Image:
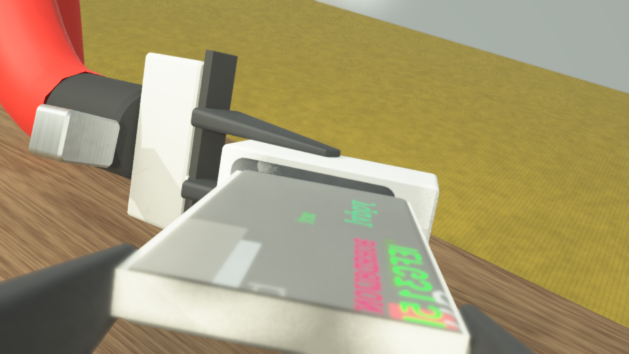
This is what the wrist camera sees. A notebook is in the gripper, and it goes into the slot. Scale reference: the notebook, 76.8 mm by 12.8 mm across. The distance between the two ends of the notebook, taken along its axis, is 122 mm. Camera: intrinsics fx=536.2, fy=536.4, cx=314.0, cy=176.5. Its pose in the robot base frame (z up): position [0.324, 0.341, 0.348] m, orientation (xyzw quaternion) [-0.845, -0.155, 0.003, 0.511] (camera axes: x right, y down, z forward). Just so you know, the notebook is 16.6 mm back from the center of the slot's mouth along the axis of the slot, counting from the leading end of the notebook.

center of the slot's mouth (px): x=310, y=187
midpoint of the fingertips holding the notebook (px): x=294, y=301
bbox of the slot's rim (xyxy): [231, 157, 394, 219]
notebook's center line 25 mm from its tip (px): x=317, y=212
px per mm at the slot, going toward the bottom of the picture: 2.1
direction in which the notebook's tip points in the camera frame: [0.07, -0.18, 0.98]
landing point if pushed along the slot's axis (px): x=328, y=192

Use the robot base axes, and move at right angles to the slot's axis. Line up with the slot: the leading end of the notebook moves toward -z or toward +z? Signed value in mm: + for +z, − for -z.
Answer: -0.2

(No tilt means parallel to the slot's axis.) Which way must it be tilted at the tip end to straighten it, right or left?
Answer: right

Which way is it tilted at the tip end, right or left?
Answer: left

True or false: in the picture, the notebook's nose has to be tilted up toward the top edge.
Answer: False

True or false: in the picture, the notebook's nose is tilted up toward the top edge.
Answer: True

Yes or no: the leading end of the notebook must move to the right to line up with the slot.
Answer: no

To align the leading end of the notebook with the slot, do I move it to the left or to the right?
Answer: left

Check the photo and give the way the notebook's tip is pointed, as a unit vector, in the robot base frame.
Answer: [-0.14, 0.94, -0.30]

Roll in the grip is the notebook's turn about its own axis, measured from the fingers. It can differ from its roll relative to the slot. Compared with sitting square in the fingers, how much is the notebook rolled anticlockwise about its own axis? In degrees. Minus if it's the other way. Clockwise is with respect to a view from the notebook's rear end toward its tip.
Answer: 0

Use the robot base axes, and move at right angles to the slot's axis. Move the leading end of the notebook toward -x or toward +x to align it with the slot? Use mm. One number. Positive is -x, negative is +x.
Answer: 8.7

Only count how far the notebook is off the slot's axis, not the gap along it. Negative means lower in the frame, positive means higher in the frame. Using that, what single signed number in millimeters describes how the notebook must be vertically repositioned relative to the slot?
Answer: +1.8 mm

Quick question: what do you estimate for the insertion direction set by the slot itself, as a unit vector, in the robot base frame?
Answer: [0.00, 0.95, -0.32]
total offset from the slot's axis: 8.7 mm
